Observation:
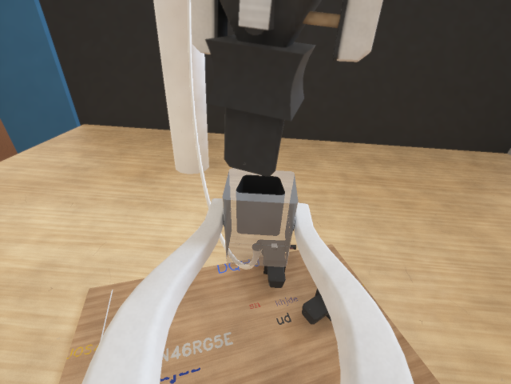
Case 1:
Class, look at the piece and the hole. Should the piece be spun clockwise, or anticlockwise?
anticlockwise
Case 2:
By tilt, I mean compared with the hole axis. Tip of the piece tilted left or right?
Left
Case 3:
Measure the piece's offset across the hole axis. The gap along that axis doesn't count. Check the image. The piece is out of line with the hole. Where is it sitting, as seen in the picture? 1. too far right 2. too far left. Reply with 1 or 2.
2
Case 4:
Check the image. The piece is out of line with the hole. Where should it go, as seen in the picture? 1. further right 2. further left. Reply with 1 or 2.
1
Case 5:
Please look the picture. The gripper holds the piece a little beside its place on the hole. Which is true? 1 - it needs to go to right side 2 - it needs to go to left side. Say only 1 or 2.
1
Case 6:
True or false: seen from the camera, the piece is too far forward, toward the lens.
True
